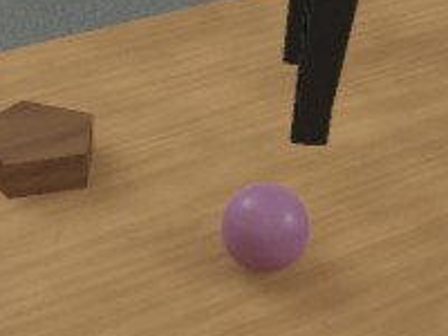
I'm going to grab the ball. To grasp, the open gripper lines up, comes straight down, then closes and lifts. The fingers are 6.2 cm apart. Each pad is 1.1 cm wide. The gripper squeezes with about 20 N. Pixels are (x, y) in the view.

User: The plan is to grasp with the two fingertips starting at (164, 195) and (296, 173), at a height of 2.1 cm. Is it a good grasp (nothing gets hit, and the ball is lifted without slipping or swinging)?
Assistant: No.
